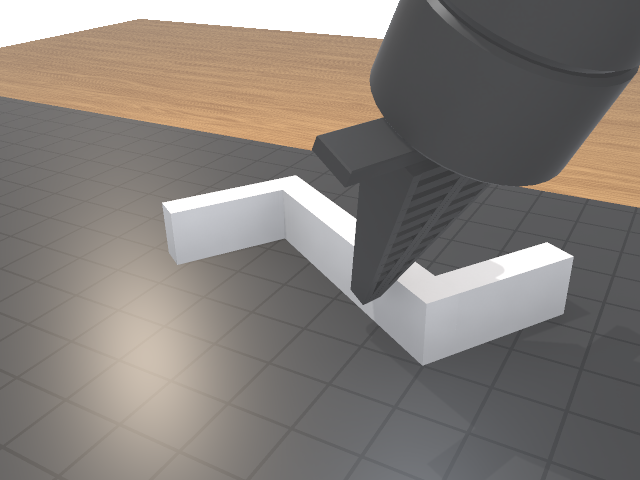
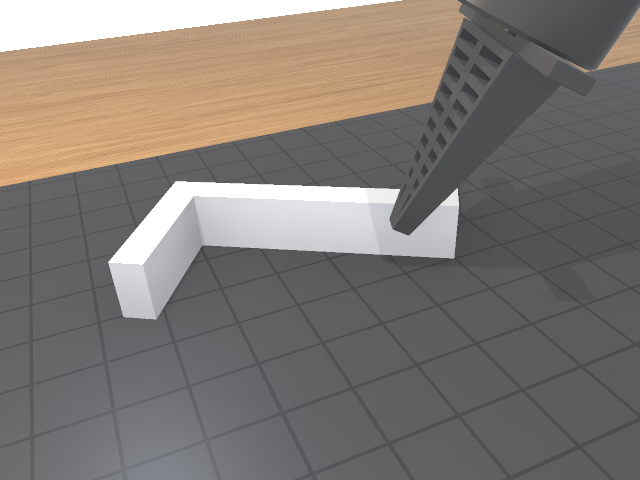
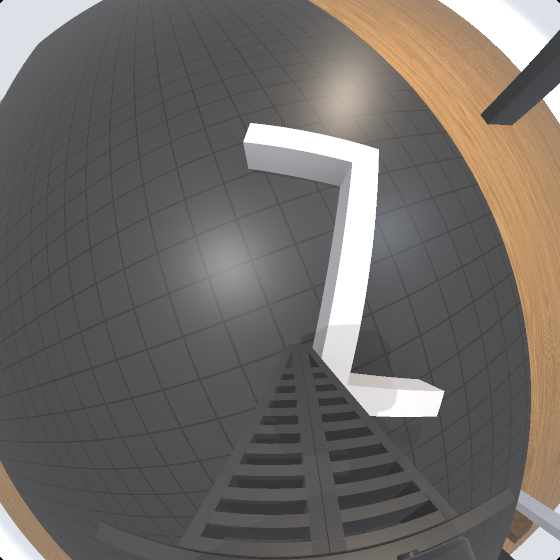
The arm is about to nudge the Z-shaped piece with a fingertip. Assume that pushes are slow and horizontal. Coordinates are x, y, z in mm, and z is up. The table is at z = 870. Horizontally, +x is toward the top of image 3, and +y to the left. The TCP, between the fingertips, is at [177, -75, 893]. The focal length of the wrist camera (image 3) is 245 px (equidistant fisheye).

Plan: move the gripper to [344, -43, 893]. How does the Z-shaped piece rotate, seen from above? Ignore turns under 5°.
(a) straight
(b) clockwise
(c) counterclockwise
b

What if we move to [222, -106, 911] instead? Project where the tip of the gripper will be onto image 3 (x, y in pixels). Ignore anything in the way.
[369, 251]
